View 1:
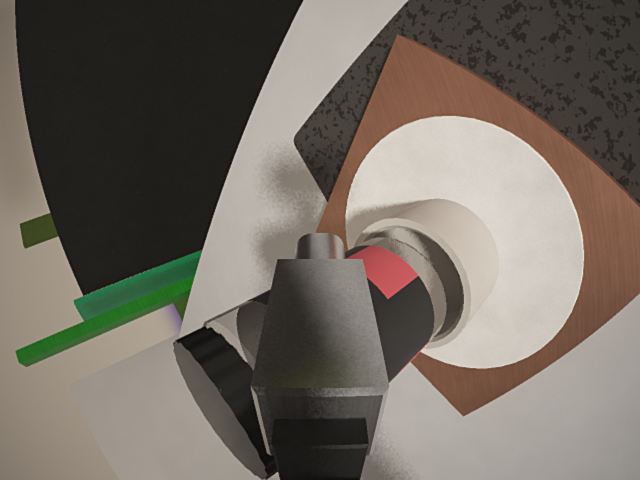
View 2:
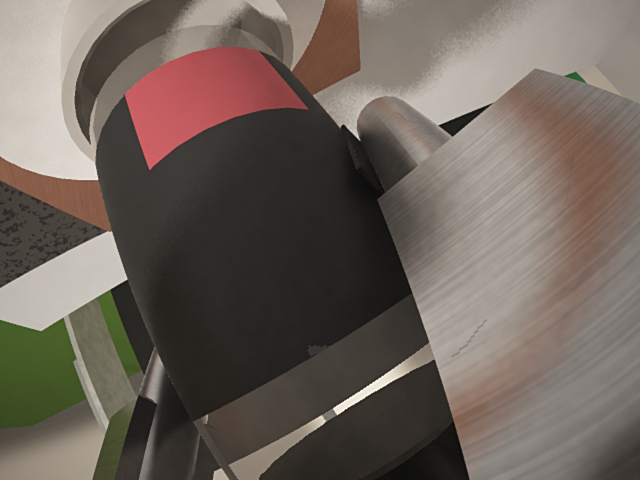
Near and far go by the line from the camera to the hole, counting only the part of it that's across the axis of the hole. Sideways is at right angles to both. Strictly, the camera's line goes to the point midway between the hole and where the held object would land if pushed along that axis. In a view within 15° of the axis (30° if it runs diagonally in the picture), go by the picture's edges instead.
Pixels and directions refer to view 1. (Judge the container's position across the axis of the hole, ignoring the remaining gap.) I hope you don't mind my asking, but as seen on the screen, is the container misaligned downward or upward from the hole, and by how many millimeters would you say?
Upward, 1.2 mm
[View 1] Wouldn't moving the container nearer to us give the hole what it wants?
No
